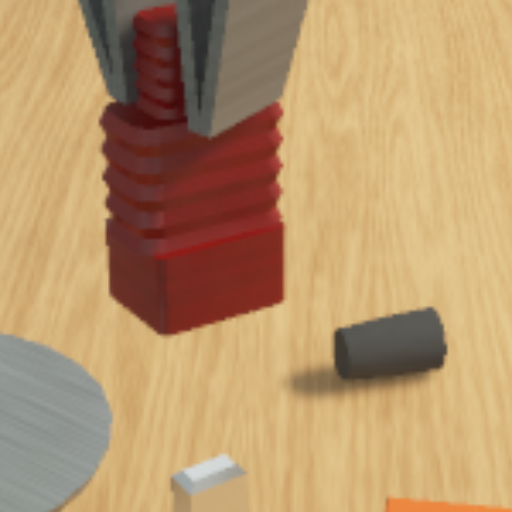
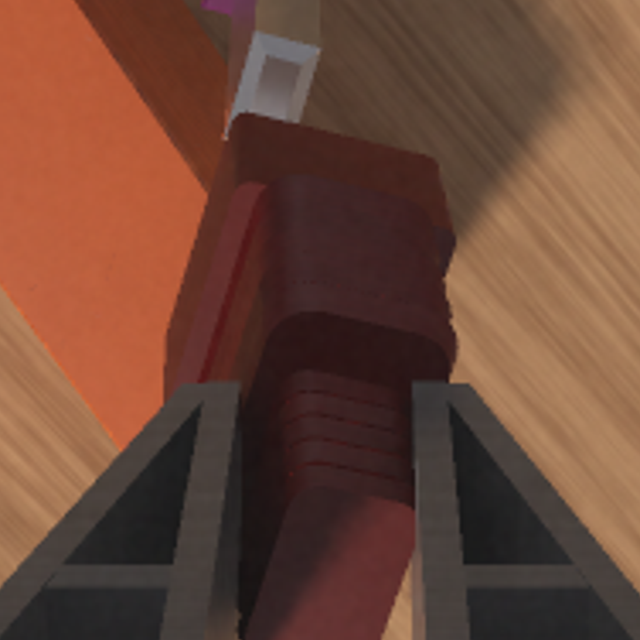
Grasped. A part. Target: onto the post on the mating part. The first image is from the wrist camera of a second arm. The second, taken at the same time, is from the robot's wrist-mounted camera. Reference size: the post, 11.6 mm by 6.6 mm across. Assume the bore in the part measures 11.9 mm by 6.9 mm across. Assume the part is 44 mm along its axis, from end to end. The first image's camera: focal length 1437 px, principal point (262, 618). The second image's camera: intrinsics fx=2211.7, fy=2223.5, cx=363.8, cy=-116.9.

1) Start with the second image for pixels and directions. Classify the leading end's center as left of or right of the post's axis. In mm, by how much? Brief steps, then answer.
Leading end at (300, 253), post at (272, 100)
Gap along the axis ≈ 31.2 mm
Pushed straight on, it lands at (298, 112)
Its miss has a component of 26.8 px right
Scale that way ≈ 10.34 px/mm
Offset = 26.8 / 10.34 = 2.6 mm
So: Right, 2.6 mm
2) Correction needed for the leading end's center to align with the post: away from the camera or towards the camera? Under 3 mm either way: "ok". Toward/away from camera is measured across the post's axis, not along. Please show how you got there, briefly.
The second image: leading end at (300, 253), post at (272, 100)
The first image: leading end at (196, 299), post at (209, 467)
Let g be the gap along the axis, d the offset away from the second image's camera, and s the offset to the right in the second image
s ≈ 2.6 mm
In the second image it looks 12.6 mm out along the axis: 0.37 g + 0.93 d - 0.02 s = 12.6
In the first image it looks 26.7 mm out along the axis: 0.81 g + 0.43 d + 0.41 s = 26.7
Solving: g = 31.0 mm, d = 1.3 mm
So: ok
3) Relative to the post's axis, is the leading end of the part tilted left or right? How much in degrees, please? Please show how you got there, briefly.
Leading end at (300, 253)
30 mm back along its center line: (320, 460)
If it were straight, that would be at (303, 440)
The difference has a component of 17.1 px right
At about 14.2 px/mm, that's 17.1 / 14.2 = 1.2 mm
Its tail end leans asin(1.2 / 30) = 2° that way, so its leading end points left
So: Left, 2 deg
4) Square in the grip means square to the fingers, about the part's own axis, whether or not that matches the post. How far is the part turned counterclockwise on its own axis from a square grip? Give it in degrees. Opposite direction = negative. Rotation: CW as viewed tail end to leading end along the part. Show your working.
Across its leading end, its midline runs from (197, 229) to (402, 277)
Square in the fingers, that would run from (193, 257) to (407, 249)
So it's rolled about 17° clockwise
So: -17
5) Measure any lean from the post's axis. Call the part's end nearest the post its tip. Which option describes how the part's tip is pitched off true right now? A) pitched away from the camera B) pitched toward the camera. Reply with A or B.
B
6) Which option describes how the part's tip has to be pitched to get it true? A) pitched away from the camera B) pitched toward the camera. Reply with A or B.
A
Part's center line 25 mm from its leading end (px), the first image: (192, 144)
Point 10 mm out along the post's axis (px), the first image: (207, 419)
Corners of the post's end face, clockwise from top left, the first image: (182, 470), (224, 454), (235, 464), (193, 481)
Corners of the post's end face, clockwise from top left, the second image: (266, 54), (301, 64), (277, 144), (242, 135)
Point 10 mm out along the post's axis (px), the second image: (271, 140)
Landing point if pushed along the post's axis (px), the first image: (202, 458)
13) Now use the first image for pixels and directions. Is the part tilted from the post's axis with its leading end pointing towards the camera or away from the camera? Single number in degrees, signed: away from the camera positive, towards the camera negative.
-4
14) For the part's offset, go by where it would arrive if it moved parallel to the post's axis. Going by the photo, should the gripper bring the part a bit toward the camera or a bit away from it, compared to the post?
A bit toward the camera, 2.7 mm.
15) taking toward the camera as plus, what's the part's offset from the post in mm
-2.7 mm
